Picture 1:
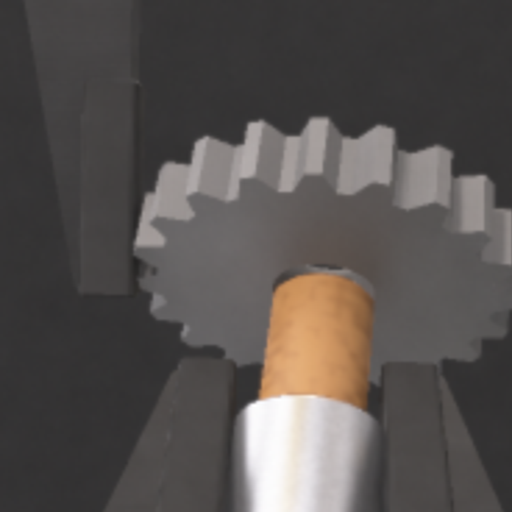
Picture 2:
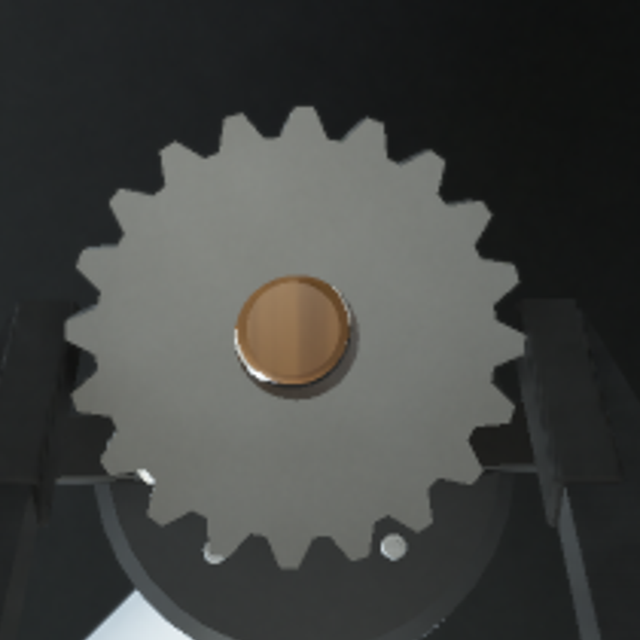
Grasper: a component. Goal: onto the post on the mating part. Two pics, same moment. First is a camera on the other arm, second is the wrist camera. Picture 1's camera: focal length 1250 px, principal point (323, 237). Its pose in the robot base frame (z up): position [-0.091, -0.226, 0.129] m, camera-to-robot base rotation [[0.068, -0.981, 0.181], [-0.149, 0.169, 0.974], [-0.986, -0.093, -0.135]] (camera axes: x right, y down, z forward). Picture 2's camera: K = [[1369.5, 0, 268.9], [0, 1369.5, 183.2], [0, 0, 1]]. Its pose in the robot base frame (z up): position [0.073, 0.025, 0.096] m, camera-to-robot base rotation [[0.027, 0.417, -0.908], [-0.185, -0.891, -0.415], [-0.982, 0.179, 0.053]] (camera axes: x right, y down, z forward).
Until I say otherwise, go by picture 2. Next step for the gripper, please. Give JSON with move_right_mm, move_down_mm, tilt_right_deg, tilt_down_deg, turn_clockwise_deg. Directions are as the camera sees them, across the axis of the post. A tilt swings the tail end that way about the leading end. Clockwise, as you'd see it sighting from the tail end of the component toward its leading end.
{"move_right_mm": 0.1, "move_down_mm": 0.0, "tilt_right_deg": 0, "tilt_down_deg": 0, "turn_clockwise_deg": 0}
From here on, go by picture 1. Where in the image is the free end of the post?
(324, 295)
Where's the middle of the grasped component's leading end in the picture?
(324, 293)
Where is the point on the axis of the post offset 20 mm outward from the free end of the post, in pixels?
(337, 178)
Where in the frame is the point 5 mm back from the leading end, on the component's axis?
(327, 263)
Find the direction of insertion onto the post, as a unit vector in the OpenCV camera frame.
[-0.09, 0.82, -0.57]
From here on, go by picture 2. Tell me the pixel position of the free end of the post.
(293, 328)
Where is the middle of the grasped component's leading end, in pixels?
(292, 329)
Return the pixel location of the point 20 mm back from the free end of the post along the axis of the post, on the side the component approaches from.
(304, 349)
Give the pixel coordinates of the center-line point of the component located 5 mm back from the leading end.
(294, 334)
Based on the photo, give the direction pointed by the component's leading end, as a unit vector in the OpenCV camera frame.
[-0.04, 0.00, 1.00]
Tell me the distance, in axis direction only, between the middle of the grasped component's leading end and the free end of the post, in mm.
0.3 mm
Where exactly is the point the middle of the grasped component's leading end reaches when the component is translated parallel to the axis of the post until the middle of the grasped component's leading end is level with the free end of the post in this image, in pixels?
(292, 329)
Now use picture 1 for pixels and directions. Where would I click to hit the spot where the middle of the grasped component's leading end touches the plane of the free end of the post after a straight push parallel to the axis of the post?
(324, 295)
